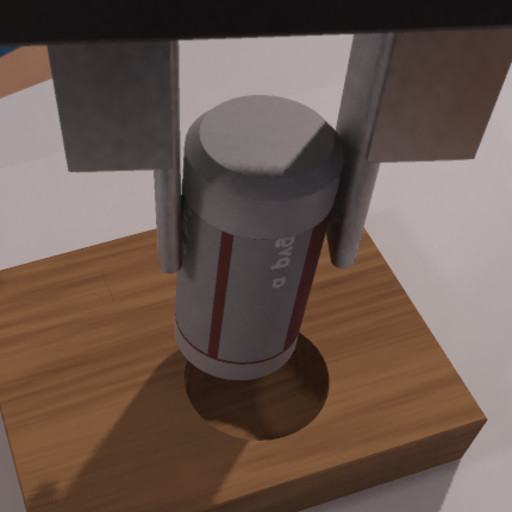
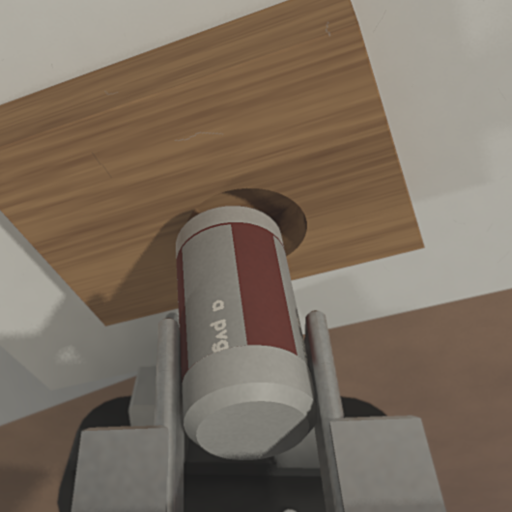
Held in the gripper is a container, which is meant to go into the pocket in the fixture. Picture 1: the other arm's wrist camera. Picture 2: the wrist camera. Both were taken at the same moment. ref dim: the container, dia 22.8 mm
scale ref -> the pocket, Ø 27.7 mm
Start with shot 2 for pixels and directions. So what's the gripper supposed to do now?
Swing the container's back end 3° left and 3° away from the camera, pivoting on its leading end. Move the container 4 mm right and 5 mm away from the camera. Then push it straight in.

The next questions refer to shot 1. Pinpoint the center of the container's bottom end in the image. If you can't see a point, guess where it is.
(234, 338)

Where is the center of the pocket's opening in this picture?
(256, 377)

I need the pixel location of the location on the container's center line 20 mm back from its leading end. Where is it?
(246, 261)

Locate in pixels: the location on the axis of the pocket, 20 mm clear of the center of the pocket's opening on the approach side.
(265, 312)

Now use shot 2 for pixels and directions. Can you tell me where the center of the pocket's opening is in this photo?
(246, 230)

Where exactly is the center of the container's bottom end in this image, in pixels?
(227, 237)

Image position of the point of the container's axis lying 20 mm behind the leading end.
(237, 312)

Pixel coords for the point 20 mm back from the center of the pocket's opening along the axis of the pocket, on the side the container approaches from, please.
(252, 304)

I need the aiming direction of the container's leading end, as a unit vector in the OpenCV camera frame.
[-0.04, -0.62, 0.78]

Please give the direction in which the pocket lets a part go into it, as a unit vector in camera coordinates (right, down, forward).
[0.01, -0.67, 0.74]

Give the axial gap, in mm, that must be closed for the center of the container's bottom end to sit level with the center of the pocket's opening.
6 mm

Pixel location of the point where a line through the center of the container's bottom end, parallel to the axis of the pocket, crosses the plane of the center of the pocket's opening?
(226, 217)

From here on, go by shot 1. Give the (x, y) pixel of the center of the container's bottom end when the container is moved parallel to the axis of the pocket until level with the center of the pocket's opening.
(232, 356)
